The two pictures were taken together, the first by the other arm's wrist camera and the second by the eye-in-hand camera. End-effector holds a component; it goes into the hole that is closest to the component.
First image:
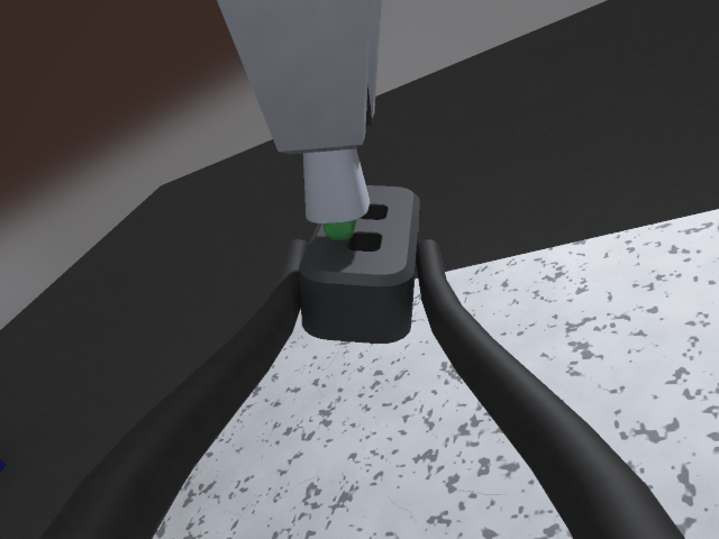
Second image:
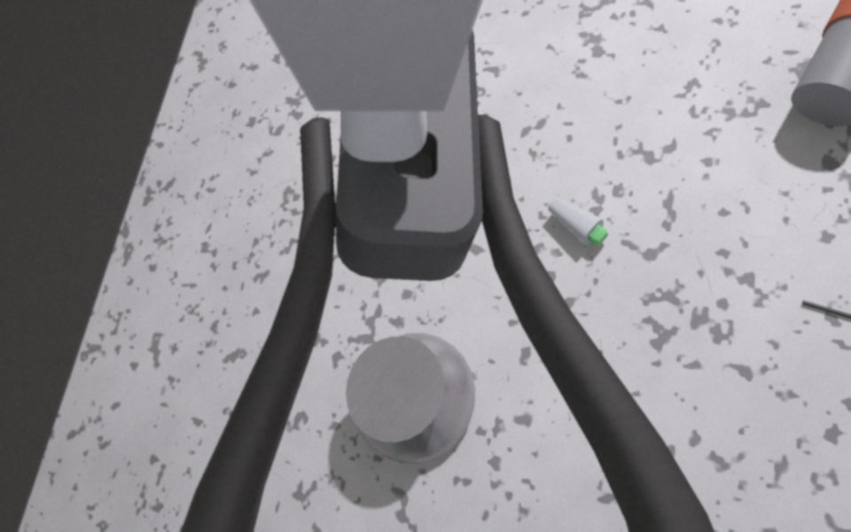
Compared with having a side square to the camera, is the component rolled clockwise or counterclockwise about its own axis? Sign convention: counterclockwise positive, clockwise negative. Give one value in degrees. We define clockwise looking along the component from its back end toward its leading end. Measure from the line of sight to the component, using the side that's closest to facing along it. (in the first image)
-12.2
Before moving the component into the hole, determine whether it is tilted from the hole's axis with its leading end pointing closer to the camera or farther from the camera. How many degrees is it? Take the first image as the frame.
0.4 deg closer
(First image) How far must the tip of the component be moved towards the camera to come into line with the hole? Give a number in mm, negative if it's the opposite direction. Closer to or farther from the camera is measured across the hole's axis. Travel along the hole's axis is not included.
+1.2
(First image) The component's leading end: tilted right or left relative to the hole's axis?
Right
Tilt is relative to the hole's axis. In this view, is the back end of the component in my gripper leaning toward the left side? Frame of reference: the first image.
Yes
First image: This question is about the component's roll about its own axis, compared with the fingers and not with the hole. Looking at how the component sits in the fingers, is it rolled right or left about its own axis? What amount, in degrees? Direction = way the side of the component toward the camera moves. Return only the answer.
0.0 deg
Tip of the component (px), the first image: [342, 233]
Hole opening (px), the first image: [365, 241]
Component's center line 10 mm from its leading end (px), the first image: [335, 191]
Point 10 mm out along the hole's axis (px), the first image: [365, 199]
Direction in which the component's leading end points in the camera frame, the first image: [0.13, 0.87, 0.47]
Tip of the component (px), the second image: [385, 144]
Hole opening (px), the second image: [416, 153]
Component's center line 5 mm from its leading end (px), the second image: [384, 125]
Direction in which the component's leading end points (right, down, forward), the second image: [0.00, 0.41, 0.91]
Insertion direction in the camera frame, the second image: [-0.13, 0.41, 0.90]
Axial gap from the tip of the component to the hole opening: 1.5 mm
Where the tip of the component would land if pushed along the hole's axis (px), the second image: [385, 149]
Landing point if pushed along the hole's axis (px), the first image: [342, 238]
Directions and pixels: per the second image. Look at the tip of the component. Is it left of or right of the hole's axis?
Left
